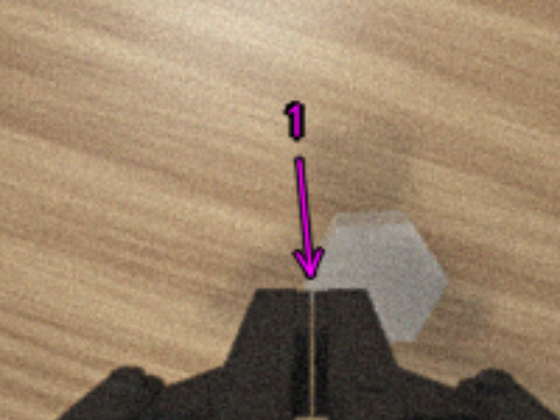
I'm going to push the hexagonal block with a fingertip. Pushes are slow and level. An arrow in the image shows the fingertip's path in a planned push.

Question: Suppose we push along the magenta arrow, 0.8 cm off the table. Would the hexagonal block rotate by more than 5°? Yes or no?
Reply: Yes
